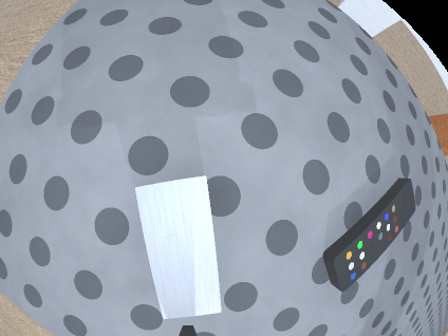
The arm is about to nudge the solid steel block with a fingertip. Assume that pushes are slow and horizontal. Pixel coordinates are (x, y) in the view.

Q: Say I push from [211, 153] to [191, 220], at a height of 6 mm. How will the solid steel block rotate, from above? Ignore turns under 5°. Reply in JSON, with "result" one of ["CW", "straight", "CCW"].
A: {"result": "straight"}
